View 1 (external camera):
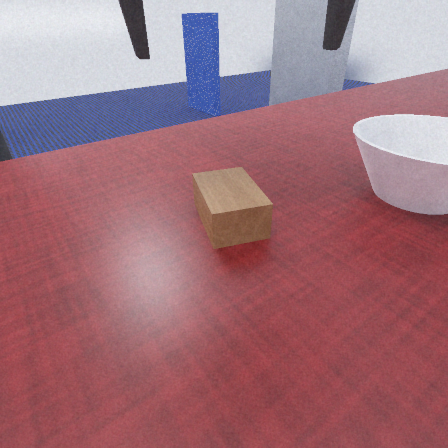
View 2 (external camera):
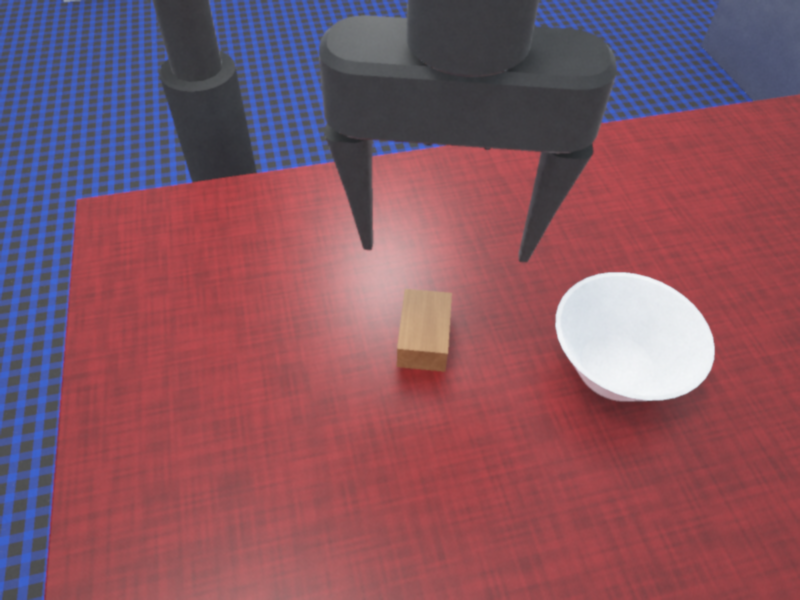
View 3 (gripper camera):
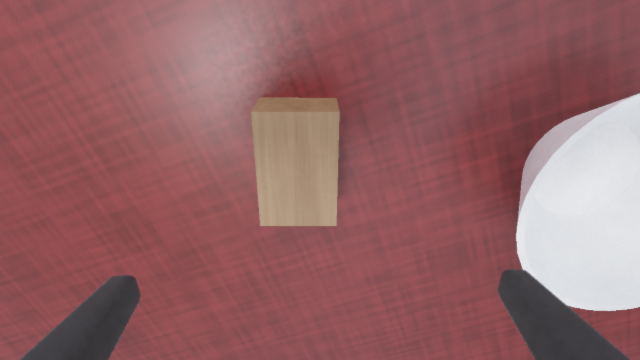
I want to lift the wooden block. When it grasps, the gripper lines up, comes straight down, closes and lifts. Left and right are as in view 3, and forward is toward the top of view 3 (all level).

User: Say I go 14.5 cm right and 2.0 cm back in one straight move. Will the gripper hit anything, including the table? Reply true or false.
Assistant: false
